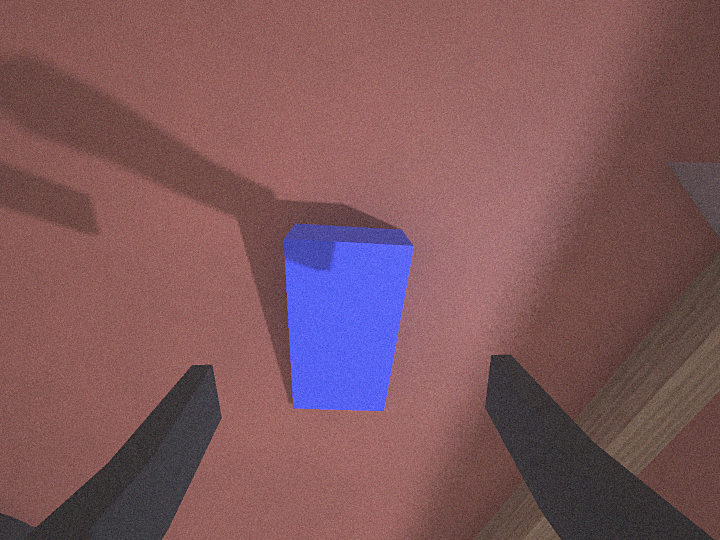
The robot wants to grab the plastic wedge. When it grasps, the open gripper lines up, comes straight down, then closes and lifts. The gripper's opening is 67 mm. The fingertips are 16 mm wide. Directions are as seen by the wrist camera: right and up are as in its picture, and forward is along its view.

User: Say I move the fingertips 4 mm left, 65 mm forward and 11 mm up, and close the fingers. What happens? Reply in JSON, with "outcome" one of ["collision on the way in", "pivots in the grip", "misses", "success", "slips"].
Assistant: {"outcome": "success"}
